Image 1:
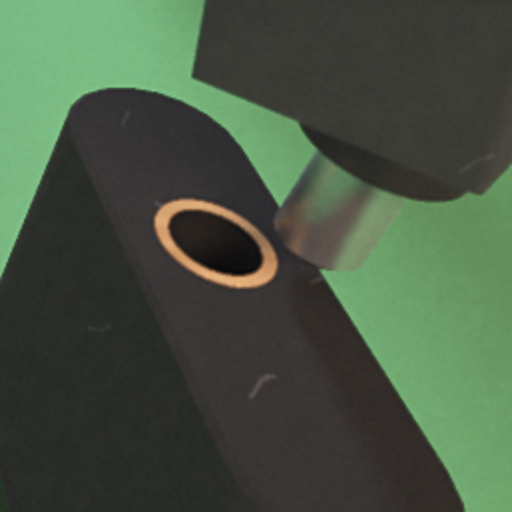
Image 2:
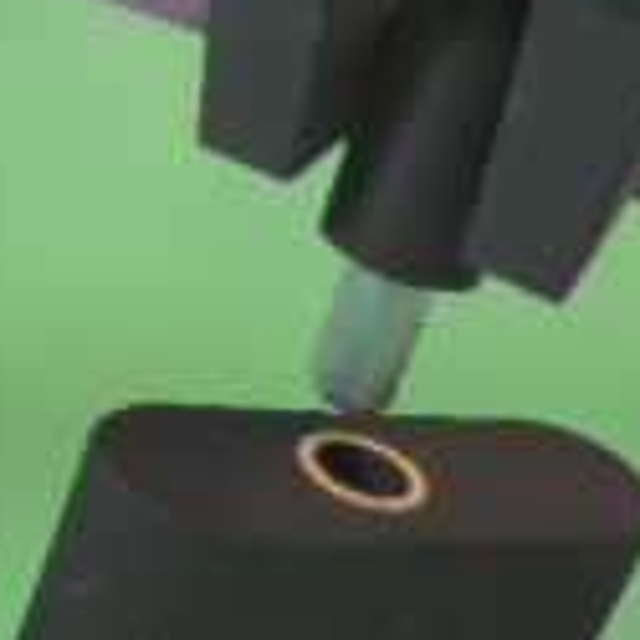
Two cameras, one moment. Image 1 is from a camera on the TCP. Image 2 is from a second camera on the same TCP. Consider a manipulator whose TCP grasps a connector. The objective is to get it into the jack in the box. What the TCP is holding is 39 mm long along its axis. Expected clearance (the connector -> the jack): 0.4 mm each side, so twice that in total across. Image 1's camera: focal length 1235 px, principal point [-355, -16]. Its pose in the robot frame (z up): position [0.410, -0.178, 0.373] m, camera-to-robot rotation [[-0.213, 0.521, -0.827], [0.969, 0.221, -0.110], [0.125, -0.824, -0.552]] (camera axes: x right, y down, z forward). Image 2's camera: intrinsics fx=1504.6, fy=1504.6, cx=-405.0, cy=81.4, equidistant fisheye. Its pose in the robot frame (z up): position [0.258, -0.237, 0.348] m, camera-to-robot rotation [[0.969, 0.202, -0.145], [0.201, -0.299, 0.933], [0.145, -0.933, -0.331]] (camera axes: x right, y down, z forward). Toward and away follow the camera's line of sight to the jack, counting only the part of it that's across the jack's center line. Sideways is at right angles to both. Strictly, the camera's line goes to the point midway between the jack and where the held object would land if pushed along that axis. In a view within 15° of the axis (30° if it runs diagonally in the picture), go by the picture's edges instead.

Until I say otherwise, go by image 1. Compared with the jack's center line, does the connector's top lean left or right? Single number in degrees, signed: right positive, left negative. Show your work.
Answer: Tip at [313, 247]
10 mm back along its center line: [361, 173]
If it were straight, that would be at [358, 171]
The difference has a component of 3.4 px right
At about 12.38 px/mm, that's 3.4 / 12.38 = 0.3 mm
Its top leans asin(0.3 / 10) = 2° that way, so its tip points left
So: 2

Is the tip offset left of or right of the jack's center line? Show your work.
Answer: Tip at [313, 247], jack at [215, 242]
Gap along the axis ≈ 2.1 mm
Pushed straight in, it lands at [304, 262]
Its miss has a component of 87.6 px right
Scale that way ≈ 11.45 px/mm
Offset = 87.6 / 11.45 = 7.7 mm
So: Right
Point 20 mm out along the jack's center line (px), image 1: [298, 85]
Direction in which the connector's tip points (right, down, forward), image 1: [-0.14, 0.81, 0.57]
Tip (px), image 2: [345, 397]
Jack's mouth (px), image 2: [362, 469]
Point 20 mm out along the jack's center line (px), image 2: [446, 253]
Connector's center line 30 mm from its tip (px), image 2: [459, 74]
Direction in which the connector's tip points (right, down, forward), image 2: [-0.17, 0.94, 0.31]
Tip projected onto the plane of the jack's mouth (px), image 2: [337, 417]
